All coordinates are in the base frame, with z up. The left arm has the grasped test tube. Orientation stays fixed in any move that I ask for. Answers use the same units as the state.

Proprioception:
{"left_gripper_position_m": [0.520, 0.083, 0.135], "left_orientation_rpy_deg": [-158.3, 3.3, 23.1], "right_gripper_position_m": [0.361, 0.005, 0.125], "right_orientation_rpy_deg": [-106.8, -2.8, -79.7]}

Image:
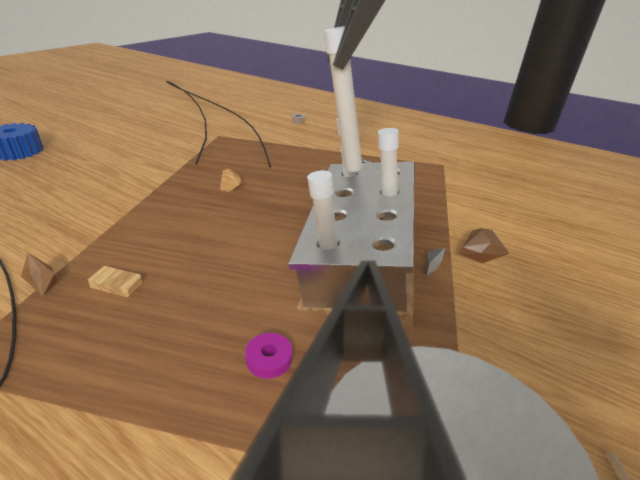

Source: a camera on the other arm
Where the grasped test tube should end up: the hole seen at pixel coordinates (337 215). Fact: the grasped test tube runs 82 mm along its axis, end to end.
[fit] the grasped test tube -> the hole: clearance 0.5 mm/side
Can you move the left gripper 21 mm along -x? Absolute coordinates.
[0.499, 0.083, 0.135]
